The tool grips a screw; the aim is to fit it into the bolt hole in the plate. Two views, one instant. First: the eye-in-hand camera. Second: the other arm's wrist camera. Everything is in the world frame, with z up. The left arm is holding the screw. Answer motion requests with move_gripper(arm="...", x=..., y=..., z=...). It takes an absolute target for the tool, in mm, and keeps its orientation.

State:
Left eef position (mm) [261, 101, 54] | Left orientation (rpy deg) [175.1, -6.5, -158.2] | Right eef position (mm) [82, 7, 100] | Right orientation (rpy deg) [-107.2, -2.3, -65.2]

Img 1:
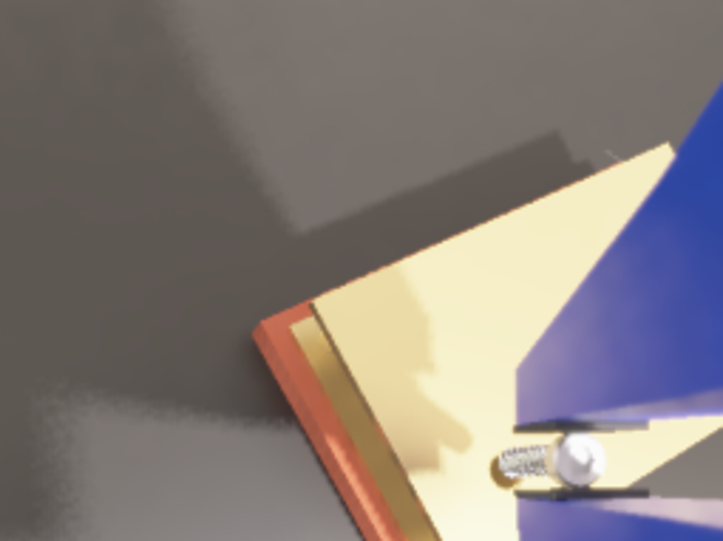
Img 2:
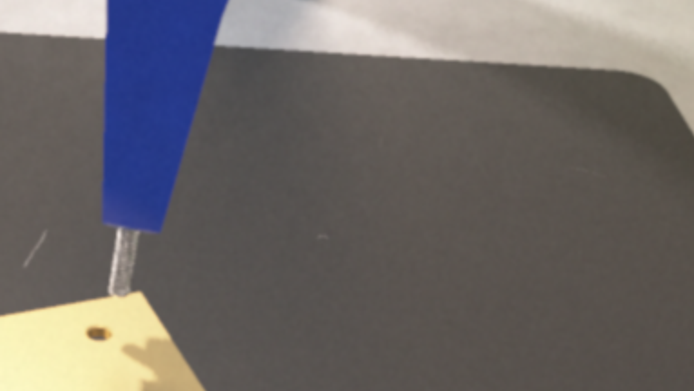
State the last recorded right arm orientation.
[-107.2, -2.3, -65.2]
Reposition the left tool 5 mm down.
move_gripper(arm="left", x=261, y=101, z=49)
